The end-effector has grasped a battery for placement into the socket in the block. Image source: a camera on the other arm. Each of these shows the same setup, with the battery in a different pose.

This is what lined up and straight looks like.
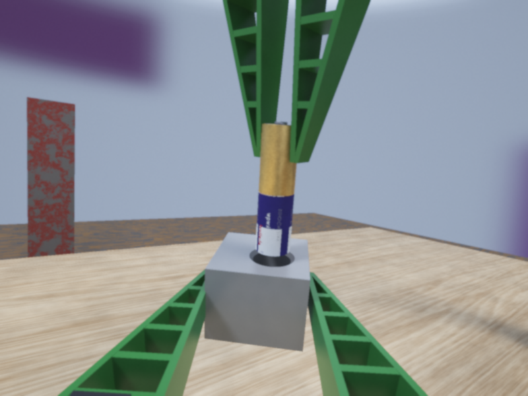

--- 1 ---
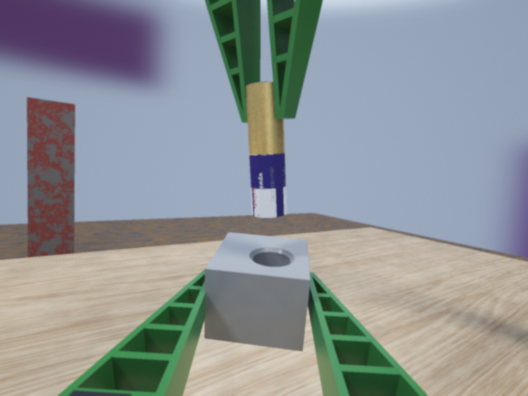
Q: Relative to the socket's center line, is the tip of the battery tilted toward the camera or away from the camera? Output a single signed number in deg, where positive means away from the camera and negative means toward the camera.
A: -4.6

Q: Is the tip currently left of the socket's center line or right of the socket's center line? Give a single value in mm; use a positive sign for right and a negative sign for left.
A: -2.8

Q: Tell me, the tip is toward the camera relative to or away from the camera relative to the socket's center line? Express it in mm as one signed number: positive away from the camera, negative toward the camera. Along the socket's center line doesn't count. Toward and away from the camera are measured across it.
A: 2.7
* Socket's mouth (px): [272, 256]

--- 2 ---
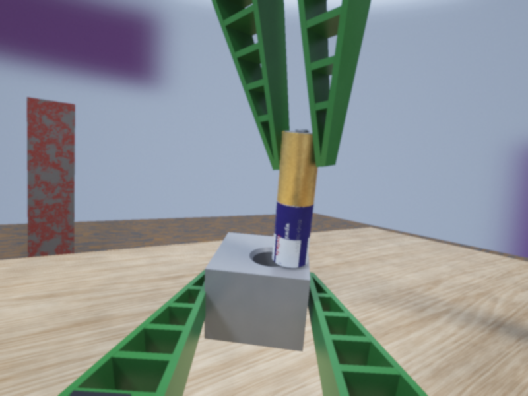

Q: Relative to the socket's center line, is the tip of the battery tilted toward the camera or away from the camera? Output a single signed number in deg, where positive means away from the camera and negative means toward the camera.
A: 0.6

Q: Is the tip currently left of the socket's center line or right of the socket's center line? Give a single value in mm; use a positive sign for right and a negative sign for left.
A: 9.4

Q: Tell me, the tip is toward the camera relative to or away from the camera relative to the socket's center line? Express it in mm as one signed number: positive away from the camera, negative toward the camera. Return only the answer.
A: -4.4
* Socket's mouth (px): [272, 256]

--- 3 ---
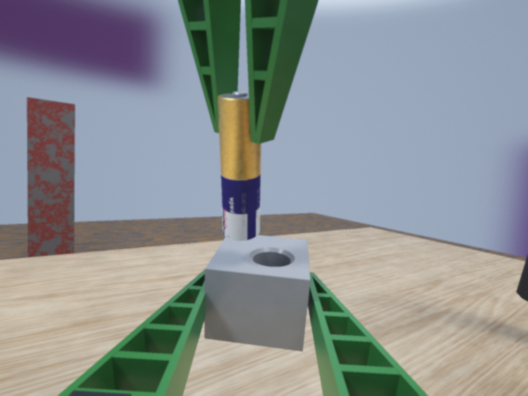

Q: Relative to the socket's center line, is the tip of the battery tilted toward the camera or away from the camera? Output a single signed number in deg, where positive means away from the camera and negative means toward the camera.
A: 11.6

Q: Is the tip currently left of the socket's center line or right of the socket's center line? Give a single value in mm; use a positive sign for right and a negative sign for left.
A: -16.6

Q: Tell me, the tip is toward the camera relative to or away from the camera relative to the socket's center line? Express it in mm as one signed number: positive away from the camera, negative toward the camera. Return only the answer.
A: -6.8
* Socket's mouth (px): [272, 256]

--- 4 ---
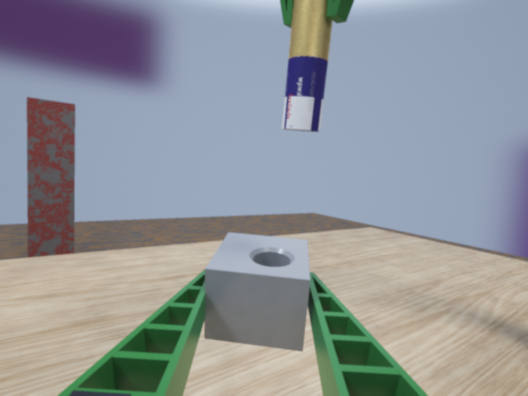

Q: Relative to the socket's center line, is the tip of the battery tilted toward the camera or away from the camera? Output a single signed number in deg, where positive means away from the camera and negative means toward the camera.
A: -2.7

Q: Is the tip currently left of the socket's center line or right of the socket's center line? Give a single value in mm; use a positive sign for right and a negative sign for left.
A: 9.7

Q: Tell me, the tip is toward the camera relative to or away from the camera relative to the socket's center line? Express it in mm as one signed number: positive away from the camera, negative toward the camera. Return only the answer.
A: 1.3
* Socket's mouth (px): [272, 256]

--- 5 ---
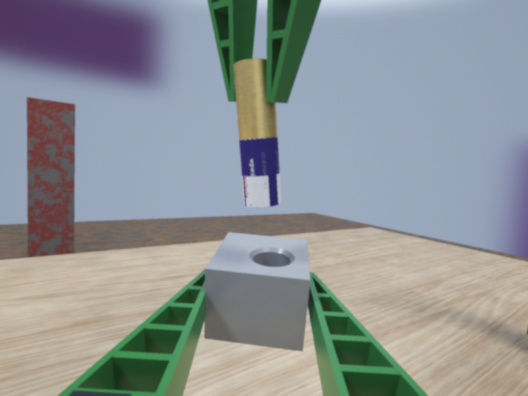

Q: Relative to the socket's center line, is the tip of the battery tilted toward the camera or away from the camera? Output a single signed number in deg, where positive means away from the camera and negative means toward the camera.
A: -3.7

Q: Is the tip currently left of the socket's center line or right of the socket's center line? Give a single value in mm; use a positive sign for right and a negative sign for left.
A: -6.5

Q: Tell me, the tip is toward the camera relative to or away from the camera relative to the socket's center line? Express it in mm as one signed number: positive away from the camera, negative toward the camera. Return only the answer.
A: -6.9
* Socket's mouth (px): [272, 256]

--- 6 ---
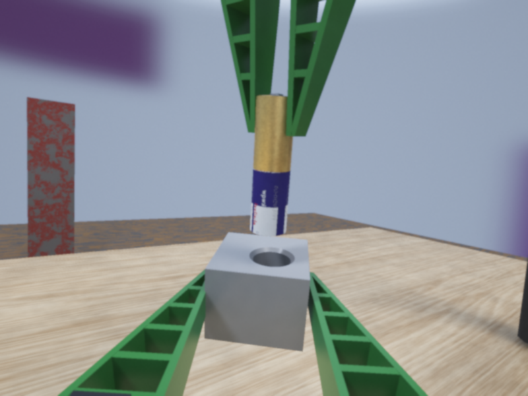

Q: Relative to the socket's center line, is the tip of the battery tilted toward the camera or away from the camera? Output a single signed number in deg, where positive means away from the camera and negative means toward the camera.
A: 0.0

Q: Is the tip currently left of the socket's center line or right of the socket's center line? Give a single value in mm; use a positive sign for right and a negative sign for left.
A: -3.0

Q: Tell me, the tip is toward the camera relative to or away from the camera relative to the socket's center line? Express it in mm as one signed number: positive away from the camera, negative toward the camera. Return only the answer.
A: -4.0
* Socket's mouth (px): [272, 256]
